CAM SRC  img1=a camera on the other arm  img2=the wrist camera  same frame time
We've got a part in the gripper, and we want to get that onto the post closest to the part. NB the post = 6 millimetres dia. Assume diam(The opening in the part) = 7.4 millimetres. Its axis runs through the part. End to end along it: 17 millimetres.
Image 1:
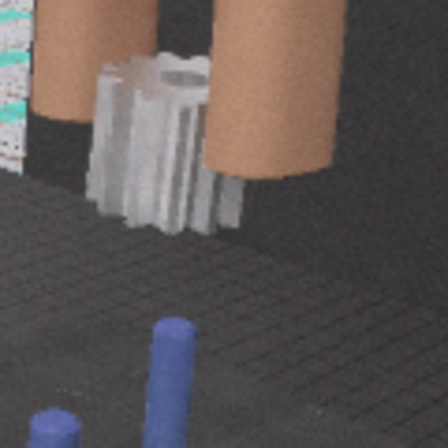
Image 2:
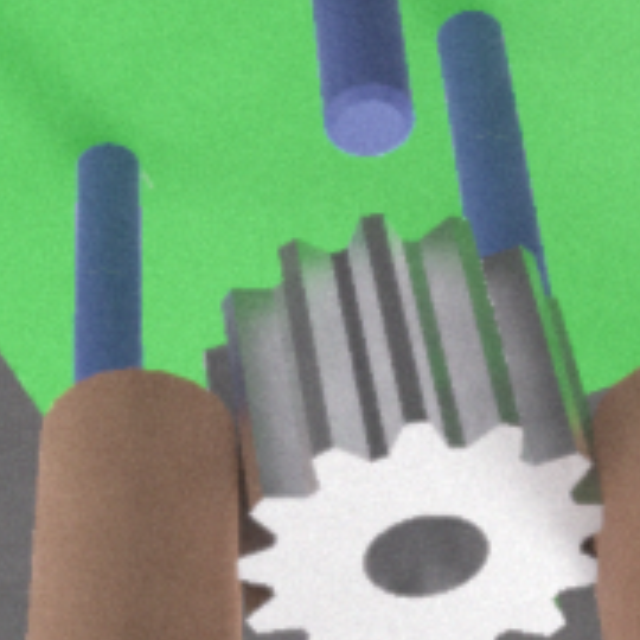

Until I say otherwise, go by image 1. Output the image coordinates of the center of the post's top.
(176, 323)
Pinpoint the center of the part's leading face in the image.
(170, 201)
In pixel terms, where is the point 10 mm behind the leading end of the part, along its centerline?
(178, 130)
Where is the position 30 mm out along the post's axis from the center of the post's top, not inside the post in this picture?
(196, 110)
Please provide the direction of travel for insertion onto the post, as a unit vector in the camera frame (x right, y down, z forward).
[-0.07, 0.96, 0.26]
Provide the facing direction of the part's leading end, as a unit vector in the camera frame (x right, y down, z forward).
[-0.09, 0.94, 0.33]
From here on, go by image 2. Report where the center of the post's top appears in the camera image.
(370, 127)
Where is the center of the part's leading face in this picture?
(382, 346)
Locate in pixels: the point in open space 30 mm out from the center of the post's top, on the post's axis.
(408, 454)
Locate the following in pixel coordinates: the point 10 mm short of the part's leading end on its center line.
(407, 466)
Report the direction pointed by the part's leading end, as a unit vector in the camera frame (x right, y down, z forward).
[-0.10, -0.70, 0.70]
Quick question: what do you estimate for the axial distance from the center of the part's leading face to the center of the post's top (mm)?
17.9
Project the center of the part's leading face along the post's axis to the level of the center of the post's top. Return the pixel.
(362, 162)
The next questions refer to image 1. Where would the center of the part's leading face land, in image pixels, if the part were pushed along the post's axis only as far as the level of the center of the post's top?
(158, 327)
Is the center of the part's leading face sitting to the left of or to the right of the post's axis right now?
left
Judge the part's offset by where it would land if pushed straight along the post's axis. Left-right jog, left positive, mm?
-2.4 mm
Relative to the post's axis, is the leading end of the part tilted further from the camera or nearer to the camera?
further
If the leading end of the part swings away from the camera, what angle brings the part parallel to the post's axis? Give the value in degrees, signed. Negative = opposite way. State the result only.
-4
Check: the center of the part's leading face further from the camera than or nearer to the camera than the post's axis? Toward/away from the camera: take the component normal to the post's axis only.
nearer
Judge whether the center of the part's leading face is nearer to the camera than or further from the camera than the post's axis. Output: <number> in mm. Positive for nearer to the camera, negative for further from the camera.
1.8
